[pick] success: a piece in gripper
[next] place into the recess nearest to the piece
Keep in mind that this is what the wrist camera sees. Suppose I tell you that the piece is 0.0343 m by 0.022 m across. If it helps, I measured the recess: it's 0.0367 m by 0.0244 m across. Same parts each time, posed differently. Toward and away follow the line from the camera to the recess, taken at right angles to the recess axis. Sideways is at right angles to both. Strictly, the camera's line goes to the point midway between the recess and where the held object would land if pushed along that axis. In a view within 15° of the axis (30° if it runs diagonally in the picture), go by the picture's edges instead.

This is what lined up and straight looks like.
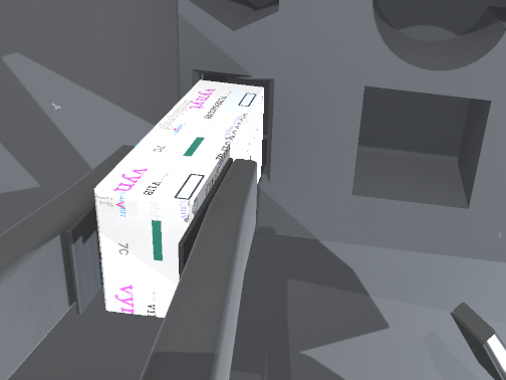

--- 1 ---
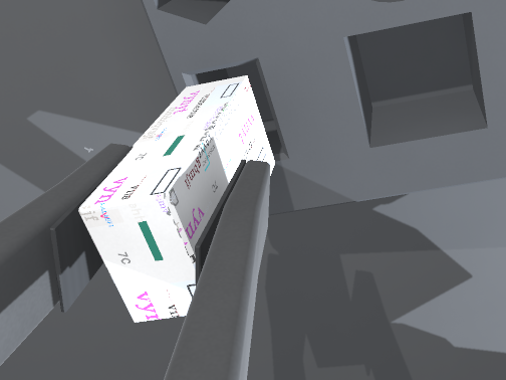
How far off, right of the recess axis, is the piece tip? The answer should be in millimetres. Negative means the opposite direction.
0.0

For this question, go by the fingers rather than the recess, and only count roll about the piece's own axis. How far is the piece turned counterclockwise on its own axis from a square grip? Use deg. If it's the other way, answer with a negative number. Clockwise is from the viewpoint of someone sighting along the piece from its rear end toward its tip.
18

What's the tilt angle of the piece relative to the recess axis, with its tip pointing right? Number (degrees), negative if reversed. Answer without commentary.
0

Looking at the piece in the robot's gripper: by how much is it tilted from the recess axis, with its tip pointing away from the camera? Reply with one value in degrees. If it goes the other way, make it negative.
0

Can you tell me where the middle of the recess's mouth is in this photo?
(237, 117)

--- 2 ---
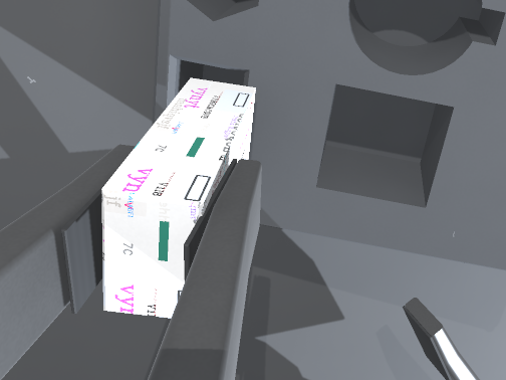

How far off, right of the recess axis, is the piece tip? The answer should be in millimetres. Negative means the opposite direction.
7.7

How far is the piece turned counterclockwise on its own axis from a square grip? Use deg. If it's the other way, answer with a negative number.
-4

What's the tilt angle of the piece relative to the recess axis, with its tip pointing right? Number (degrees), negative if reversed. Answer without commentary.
-3

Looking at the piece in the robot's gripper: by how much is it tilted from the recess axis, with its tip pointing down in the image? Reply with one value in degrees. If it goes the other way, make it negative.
0

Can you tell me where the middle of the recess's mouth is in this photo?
(205, 114)

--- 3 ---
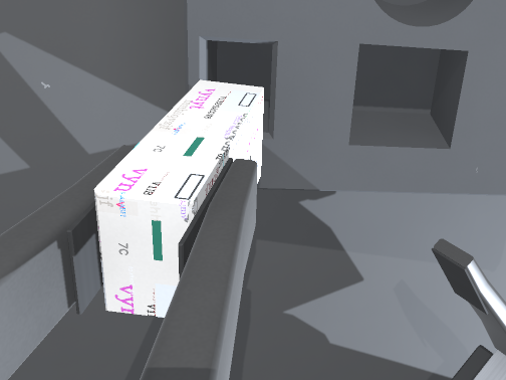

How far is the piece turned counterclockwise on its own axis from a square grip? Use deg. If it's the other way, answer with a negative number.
0

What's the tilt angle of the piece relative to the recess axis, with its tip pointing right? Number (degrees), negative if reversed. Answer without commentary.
10

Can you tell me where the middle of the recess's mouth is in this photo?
(238, 90)
